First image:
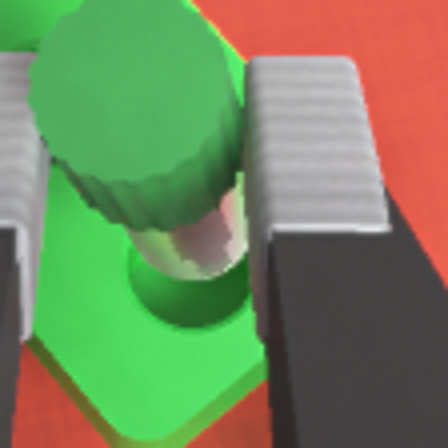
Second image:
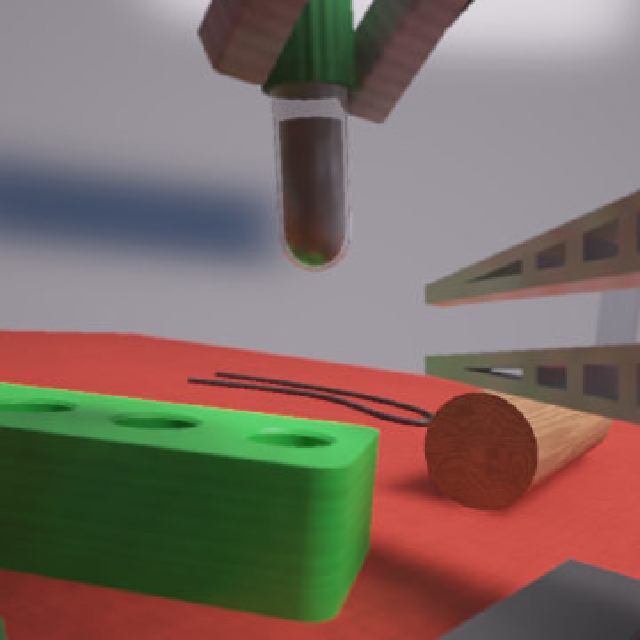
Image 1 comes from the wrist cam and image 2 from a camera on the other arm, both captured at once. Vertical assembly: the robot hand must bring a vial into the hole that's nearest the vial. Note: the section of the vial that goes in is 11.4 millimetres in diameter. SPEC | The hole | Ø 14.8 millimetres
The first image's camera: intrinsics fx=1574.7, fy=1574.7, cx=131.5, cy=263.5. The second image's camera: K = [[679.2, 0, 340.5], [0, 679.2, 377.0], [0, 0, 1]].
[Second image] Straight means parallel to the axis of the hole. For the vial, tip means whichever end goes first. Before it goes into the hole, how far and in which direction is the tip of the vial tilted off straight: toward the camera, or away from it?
6° away from the camera
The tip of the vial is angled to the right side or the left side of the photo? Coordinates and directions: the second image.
It is angled to the right side.
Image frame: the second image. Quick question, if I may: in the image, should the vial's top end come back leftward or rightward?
It should come back 7° rightward.
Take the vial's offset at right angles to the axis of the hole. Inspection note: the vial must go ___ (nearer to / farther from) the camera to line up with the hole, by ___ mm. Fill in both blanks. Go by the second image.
Farther from, 3.7 mm
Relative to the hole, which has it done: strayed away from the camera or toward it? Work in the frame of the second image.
toward
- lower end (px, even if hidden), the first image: [199, 233]
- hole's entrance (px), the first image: [192, 262]
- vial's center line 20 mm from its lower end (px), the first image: [169, 170]
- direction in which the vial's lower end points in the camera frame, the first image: [0.16, 0.24, 0.96]
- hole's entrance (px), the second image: [289, 437]
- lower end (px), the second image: [316, 270]
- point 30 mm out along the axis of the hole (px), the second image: [303, 258]
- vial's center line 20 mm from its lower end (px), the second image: [311, 139]
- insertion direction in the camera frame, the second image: [-0.08, 0.99, 0.10]
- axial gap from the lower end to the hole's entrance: 28.0 mm
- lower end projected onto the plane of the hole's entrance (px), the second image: [303, 442]
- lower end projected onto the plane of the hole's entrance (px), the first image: [190, 300]
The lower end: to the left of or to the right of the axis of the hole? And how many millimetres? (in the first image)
left, 0.3 mm
